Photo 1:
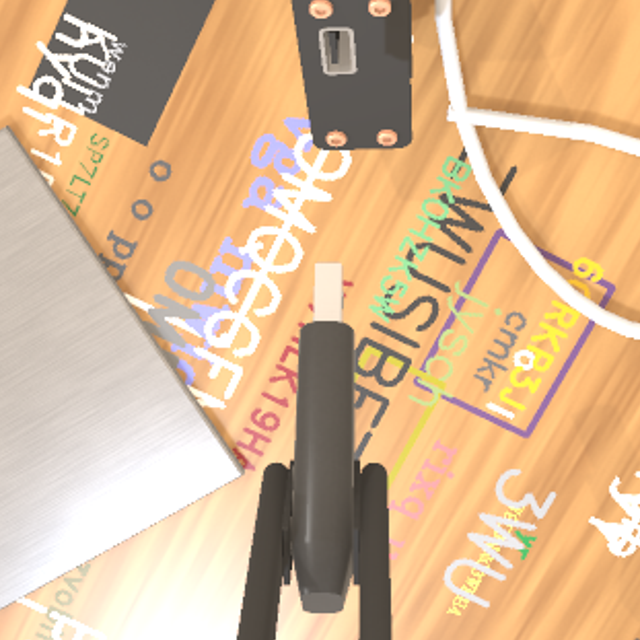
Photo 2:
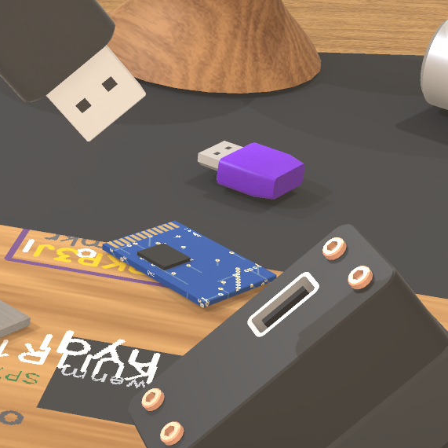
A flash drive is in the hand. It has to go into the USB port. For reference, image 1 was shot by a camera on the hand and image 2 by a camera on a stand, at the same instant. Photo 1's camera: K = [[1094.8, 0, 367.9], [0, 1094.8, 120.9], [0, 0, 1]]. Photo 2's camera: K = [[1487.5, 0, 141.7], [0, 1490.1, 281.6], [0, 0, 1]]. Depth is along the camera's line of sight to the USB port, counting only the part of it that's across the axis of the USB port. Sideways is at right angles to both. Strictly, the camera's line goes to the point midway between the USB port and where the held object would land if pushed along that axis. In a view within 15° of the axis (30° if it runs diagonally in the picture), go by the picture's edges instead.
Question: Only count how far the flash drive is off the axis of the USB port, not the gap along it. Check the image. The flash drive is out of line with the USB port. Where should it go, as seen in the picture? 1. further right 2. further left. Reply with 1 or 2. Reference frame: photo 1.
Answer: 1
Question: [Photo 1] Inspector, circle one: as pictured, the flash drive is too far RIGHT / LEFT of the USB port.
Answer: Left
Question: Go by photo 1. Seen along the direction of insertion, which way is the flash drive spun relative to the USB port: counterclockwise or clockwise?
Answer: It's spun clockwise.
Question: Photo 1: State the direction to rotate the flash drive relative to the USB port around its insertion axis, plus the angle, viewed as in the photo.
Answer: counterclockwise, 3°
